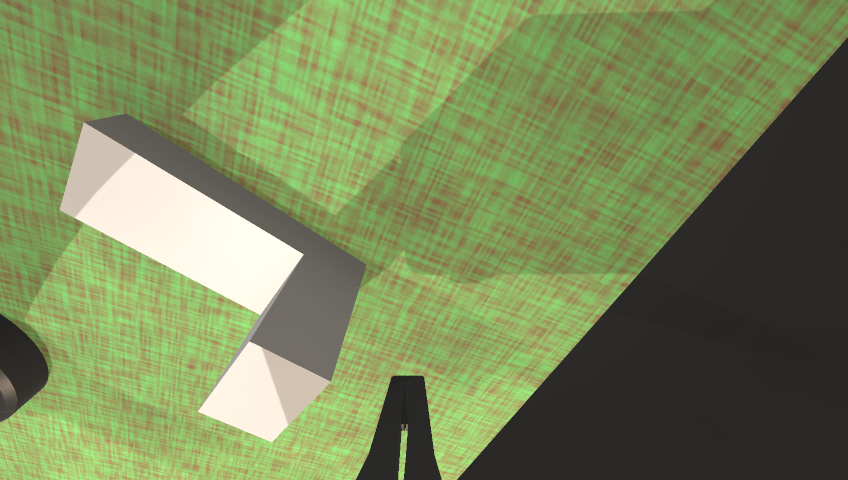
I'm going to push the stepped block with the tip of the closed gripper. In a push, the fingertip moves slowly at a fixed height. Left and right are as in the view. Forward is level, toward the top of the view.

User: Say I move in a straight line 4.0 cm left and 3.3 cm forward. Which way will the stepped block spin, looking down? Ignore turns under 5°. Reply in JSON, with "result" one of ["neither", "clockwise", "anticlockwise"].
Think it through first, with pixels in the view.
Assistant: The push goes from (408, 378) to (289, 311).
In the view, it goes mostly left.
The center of mass is at (250, 276). Projected to the push's height, it's at (224, 309).
The push's line passes above the center of mass.
Pushing left, above the center of mass, turns it counterclockwise.
Answer: {"result": "anticlockwise"}

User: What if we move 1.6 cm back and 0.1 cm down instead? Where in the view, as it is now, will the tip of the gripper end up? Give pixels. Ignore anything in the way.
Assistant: (409, 402)

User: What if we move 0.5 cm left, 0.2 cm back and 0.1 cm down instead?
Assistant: (395, 380)

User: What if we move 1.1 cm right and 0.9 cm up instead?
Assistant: (438, 400)

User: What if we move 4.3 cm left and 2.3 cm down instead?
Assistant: (316, 334)
